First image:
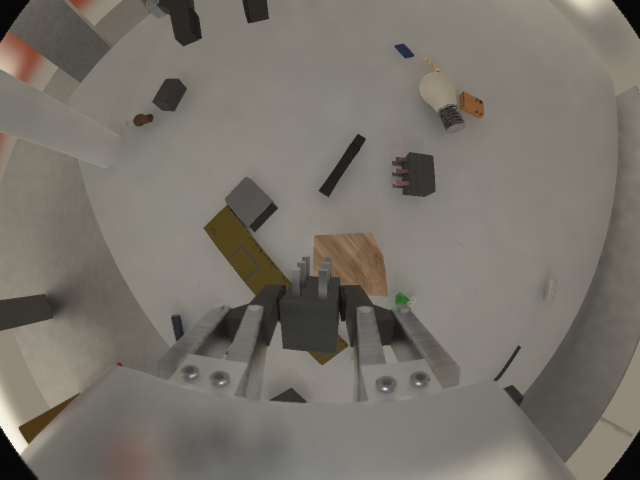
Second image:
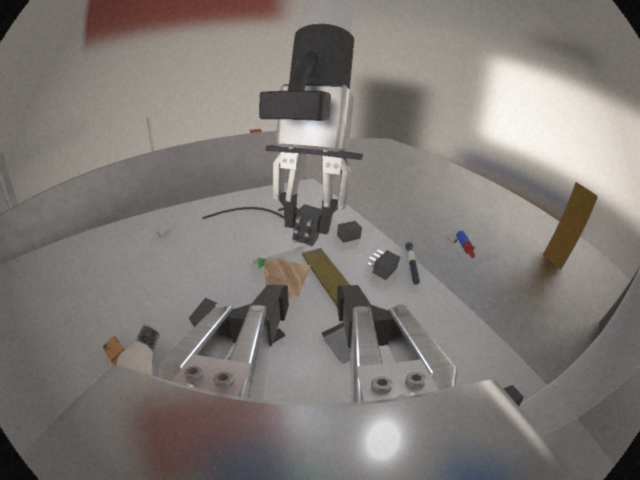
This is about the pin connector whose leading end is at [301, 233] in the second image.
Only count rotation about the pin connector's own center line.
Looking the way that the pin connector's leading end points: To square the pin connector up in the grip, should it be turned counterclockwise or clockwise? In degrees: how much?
clockwise, 7°

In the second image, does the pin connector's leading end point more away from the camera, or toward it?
toward

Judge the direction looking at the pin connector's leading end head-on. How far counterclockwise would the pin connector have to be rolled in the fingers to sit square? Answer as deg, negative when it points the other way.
7

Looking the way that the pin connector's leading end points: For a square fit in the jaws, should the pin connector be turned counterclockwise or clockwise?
clockwise

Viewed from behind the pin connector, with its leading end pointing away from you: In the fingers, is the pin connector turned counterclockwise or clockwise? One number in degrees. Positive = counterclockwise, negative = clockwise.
7
